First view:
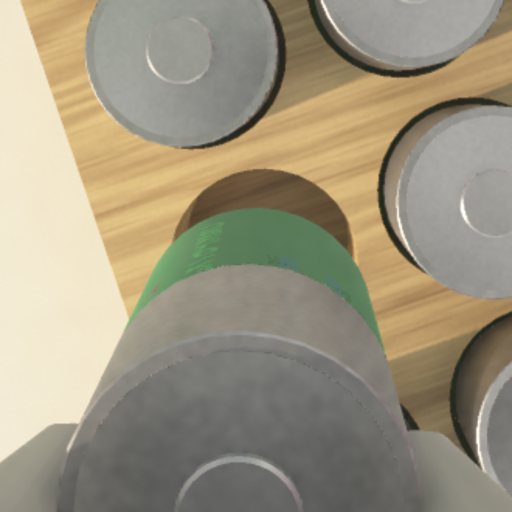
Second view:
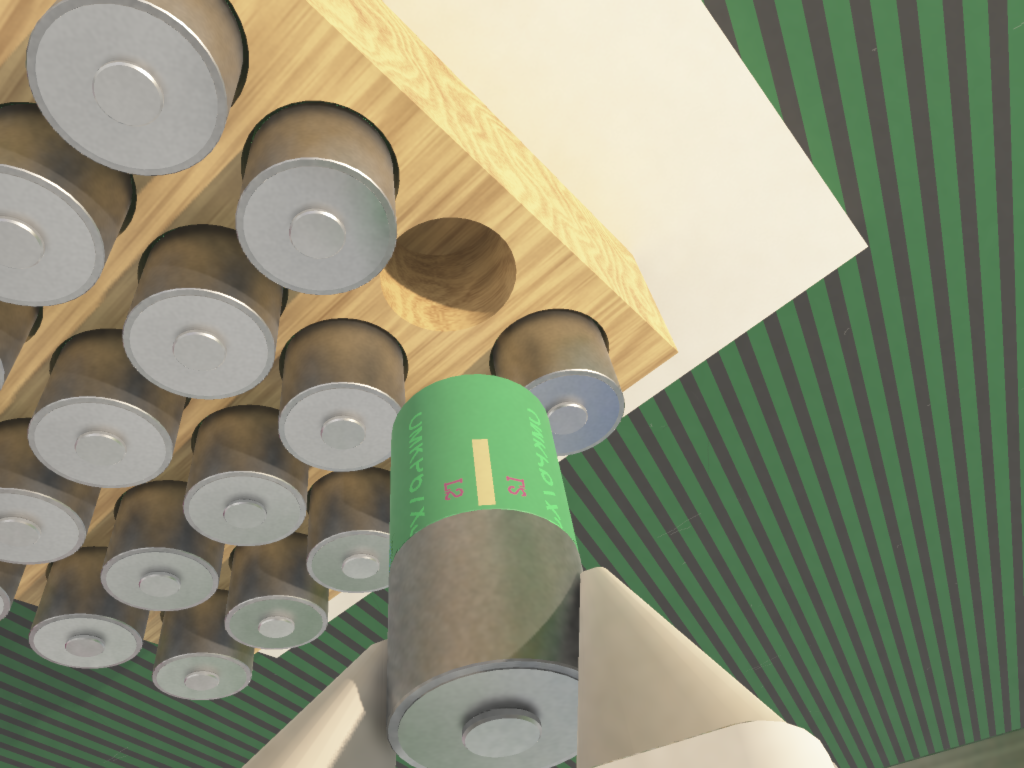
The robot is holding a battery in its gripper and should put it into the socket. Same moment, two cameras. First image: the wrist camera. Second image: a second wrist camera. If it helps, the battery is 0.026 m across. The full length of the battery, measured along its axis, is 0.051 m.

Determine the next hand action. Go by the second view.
Swing the battery's back end 4° farther from the camera, pivoting on its tip. Then push it straight in.
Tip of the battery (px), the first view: (256, 322)
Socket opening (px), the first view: (263, 263)
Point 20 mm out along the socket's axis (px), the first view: (260, 283)
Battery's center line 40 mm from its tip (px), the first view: (244, 459)
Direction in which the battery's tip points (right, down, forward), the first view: [0.00, -0.07, 1.00]
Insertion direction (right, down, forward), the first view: [0.01, 0.01, 1.00]
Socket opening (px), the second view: (449, 277)
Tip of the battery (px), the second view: (471, 435)
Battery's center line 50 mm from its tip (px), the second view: (501, 727)
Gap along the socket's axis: 45.9 mm
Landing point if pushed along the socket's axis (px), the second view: (447, 277)
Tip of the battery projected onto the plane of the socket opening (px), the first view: (264, 264)
